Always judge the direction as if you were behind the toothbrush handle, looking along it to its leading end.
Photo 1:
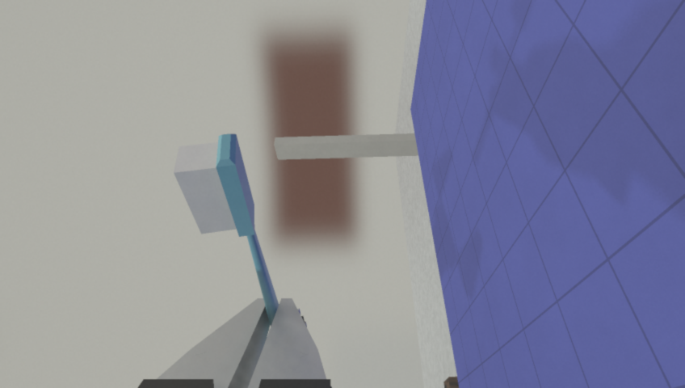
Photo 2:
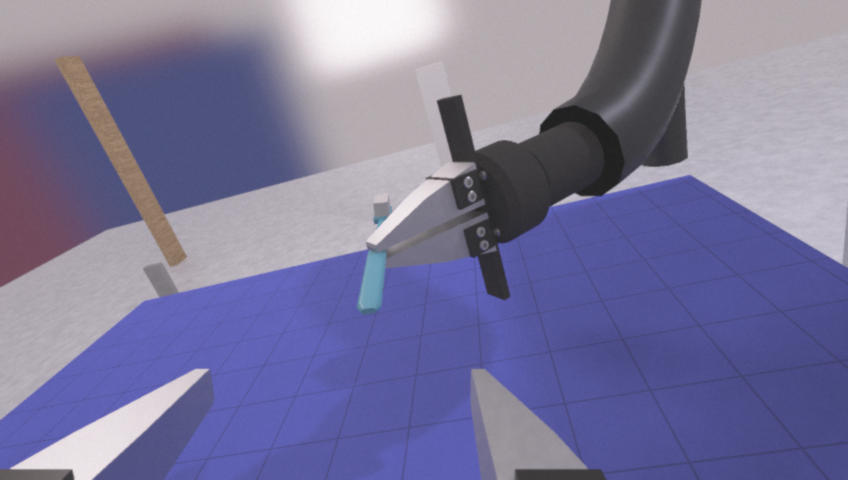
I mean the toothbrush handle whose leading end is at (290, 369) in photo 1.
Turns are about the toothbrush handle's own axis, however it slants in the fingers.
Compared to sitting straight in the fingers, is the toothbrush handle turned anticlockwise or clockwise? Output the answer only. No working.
anticlockwise

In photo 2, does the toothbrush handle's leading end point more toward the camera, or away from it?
toward
